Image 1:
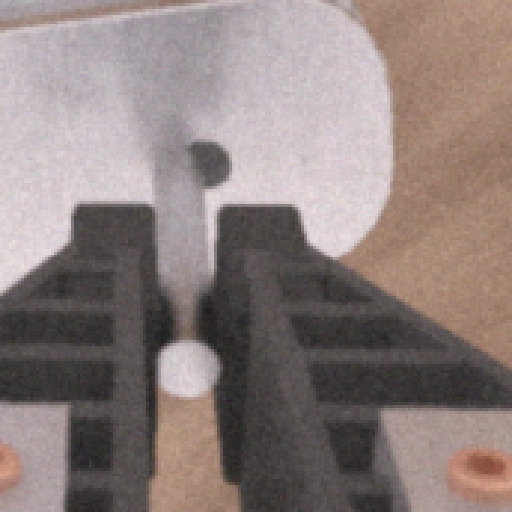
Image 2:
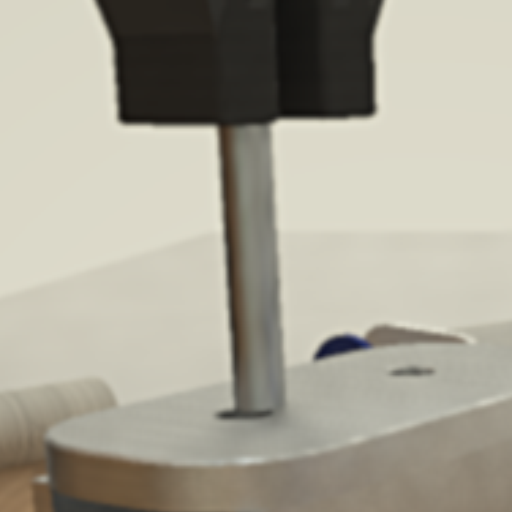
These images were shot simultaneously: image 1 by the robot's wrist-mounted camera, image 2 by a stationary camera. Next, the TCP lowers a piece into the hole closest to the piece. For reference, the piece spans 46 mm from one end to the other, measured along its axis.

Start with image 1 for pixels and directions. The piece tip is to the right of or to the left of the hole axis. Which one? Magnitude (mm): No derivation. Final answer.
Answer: 3 mm left
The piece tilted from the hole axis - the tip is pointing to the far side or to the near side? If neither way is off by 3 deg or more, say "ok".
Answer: ok
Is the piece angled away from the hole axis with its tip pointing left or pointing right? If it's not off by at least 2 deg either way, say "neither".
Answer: neither
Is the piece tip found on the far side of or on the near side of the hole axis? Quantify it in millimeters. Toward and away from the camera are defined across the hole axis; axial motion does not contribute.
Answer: 0 mm
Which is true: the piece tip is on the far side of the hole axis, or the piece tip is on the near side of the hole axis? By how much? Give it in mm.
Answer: 0 mm
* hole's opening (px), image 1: (205, 166)
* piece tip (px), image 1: (178, 172)
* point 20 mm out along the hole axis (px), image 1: (214, 233)
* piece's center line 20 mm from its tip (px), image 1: (181, 245)
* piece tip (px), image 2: (260, 406)
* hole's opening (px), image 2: (243, 414)
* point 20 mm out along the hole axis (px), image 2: (233, 229)
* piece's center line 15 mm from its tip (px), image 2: (252, 270)
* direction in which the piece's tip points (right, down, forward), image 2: [0.04, 0.96, 0.27]
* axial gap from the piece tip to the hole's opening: 0 mm
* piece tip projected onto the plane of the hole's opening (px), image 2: (260, 408)
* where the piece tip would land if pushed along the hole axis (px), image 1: (178, 171)
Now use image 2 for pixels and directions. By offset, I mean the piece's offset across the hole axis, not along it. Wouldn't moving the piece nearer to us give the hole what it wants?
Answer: Yes
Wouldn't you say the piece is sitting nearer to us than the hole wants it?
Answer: No
